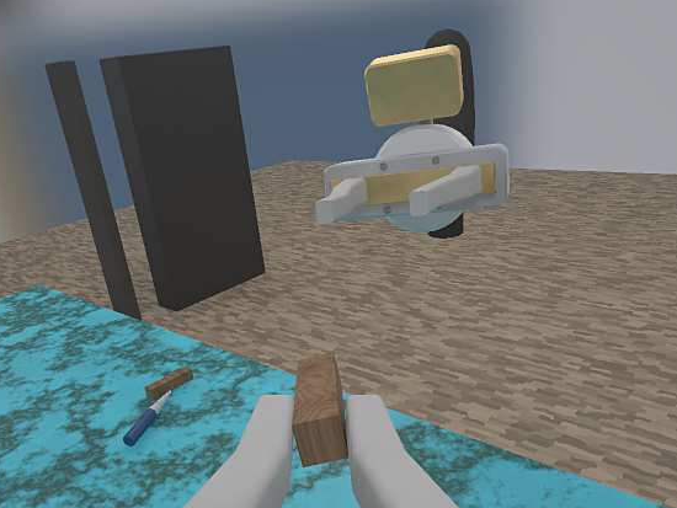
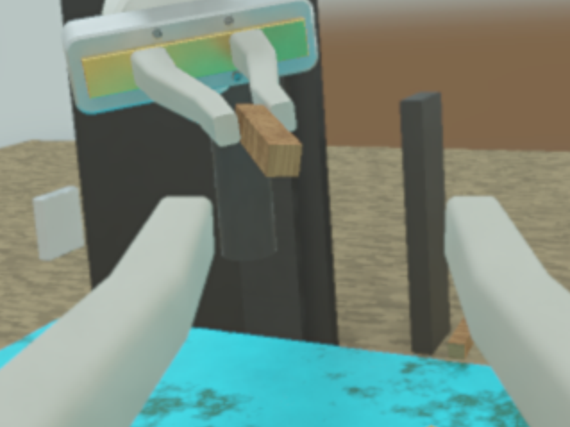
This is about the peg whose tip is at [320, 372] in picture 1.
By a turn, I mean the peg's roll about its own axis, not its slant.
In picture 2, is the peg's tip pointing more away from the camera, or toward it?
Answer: toward

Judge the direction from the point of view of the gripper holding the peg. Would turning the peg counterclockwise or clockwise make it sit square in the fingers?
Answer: clockwise

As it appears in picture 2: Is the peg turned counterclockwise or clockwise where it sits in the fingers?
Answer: clockwise
